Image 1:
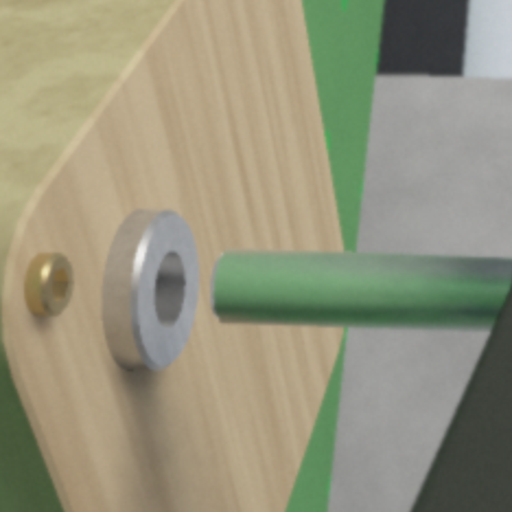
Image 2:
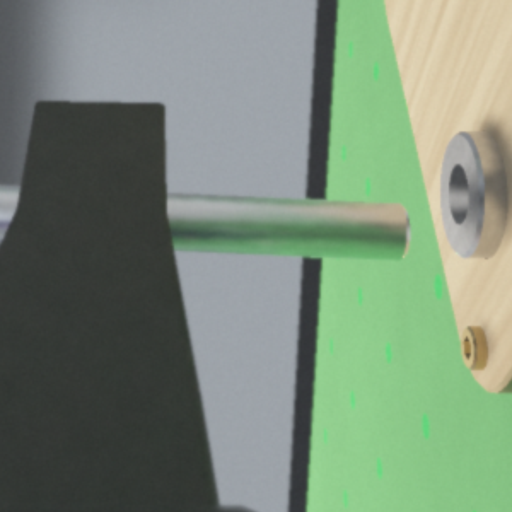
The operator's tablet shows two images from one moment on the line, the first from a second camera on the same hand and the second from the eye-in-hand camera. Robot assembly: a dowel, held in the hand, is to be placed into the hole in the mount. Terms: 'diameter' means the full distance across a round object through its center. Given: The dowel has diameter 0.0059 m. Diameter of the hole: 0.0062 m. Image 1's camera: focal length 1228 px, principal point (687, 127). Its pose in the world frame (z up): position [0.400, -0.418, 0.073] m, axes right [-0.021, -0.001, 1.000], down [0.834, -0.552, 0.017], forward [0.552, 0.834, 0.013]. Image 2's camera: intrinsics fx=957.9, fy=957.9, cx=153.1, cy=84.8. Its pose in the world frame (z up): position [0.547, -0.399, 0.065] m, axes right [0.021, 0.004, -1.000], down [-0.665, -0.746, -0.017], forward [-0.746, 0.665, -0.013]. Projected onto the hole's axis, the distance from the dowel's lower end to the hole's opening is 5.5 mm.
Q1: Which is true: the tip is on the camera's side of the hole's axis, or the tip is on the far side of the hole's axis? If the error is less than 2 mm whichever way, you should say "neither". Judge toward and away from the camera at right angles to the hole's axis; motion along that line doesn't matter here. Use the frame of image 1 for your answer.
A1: Camera's side
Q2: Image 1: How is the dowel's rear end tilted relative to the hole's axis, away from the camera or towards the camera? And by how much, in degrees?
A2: 1.9 deg away
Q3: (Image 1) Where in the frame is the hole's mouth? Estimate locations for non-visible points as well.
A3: (170, 289)
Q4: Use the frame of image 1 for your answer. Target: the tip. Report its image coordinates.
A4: (220, 285)
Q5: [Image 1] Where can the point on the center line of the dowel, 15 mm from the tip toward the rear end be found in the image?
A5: (413, 291)
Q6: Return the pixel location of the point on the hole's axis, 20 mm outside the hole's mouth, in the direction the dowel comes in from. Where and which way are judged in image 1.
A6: (416, 293)
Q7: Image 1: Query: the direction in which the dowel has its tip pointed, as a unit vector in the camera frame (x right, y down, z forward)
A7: [-1.00, -0.04, -0.04]
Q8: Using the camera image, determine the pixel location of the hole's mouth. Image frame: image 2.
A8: (458, 194)
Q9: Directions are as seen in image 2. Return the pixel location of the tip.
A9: (403, 232)
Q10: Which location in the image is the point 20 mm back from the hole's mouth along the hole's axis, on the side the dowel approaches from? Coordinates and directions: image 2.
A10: (263, 191)
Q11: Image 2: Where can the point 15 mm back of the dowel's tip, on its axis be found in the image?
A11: (257, 225)
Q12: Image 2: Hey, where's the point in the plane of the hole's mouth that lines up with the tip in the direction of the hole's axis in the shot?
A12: (456, 233)
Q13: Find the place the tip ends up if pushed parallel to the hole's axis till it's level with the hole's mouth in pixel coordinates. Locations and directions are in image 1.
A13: (149, 284)
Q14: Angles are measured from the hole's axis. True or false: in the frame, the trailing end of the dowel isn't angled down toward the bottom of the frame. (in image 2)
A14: True
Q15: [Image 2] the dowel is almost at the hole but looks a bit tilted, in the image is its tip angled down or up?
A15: its tip is angled down.
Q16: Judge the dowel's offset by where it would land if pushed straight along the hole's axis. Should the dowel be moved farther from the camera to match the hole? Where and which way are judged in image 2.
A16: No
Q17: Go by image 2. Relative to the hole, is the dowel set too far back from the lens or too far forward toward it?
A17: Too far back from the lens, 0.9 mm.
